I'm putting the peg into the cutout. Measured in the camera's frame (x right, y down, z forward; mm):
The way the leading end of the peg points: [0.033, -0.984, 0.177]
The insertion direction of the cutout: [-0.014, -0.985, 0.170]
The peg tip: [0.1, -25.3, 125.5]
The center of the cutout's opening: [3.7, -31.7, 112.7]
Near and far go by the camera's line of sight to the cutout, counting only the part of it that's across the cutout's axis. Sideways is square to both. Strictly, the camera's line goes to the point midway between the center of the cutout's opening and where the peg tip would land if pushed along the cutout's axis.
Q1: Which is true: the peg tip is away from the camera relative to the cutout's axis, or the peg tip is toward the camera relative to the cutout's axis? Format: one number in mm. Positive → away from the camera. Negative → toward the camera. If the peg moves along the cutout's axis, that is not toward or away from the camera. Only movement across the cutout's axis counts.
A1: 13.6
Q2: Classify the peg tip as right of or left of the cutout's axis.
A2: left
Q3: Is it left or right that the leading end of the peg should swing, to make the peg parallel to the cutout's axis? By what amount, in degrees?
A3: left, 3°
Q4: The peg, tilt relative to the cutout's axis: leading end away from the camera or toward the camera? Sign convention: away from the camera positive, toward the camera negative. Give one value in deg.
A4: 1
